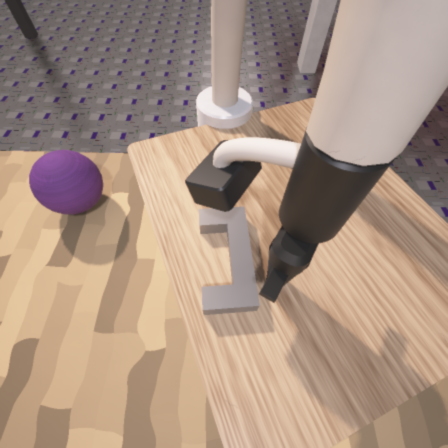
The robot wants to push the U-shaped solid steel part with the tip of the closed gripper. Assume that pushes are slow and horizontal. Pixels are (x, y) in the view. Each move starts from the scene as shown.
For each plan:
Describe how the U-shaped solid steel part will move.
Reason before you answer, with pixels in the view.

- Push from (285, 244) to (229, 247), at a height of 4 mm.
Center of mass: (231, 255)
Looking along the push, its line passes 13 mm right of the center of mass.
Pushing on the right turns it counterclockwise.
Answer: It slides, and turns counterclockwise by about 25° (seen from above).

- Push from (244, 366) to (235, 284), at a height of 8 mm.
Center of mass: (231, 255)
Looking along the push, its line passes 1 mm right of the center of mass.
That leaves almost no lever to turn it.
Answer: It slides along with almost no turn.

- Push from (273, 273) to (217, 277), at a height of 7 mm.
Center of mass: (231, 255)
Looking along the push, its line passes 22 mm left of the center of mass.
Pushing on the left turns it clockwise.
Answer: It slides, and turns clockwise by about 35° (seen from above).

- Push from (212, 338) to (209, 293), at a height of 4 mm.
Center of mass: (231, 255)
Looking along the push, its line passes 25 mm left of the center of mass.
Pushing on the left turns it clockwise.
Answer: It slides, and turns clockwise by about 10° (seen from above).

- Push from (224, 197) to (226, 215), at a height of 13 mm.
Center of mass: (231, 255)
Looking along the push, its line passes 1 mm right of the center of mass.
That leaves almost no lever to turn it.
Answer: It slides along with almost no turn.
